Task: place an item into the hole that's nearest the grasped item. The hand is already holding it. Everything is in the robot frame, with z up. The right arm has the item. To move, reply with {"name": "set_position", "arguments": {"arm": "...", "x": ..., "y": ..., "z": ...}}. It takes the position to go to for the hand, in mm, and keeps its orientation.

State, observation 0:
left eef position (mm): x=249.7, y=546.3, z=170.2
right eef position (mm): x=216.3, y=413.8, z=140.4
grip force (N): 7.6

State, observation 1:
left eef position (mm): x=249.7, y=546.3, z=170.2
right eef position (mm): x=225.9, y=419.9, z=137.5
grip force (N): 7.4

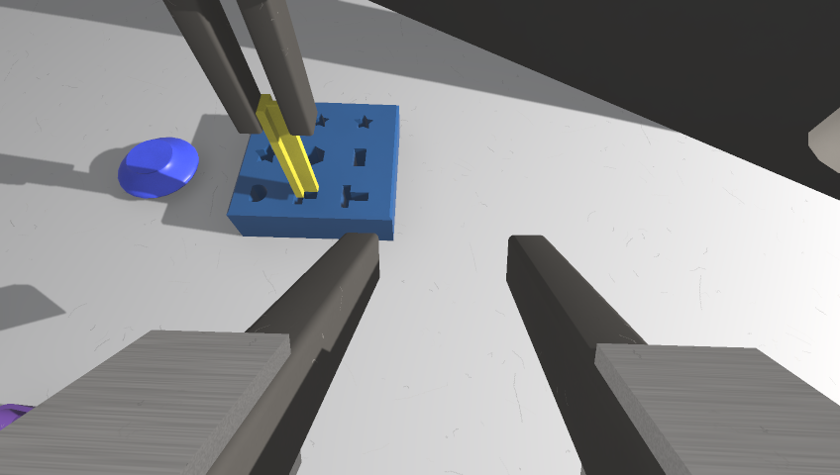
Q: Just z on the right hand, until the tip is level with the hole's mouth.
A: {"name": "set_position", "arguments": {"arm": "right", "x": 225.9, "y": 419.9, "z": 131.3}}
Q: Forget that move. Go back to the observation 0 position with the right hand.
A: {"name": "set_position", "arguments": {"arm": "right", "x": 216.3, "y": 413.8, "z": 140.4}}
